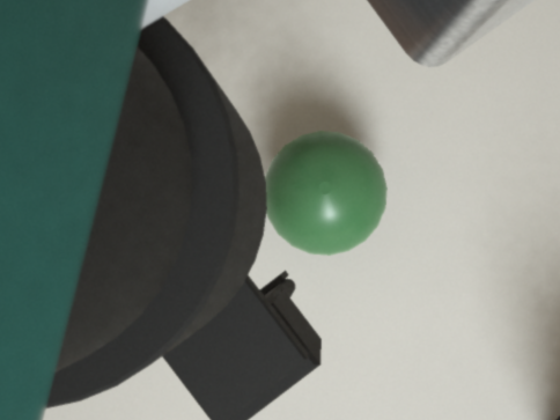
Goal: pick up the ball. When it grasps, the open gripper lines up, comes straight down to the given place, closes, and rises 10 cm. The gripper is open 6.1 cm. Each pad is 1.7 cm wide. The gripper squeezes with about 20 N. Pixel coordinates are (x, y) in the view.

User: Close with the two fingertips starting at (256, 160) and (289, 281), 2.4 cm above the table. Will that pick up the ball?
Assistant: No
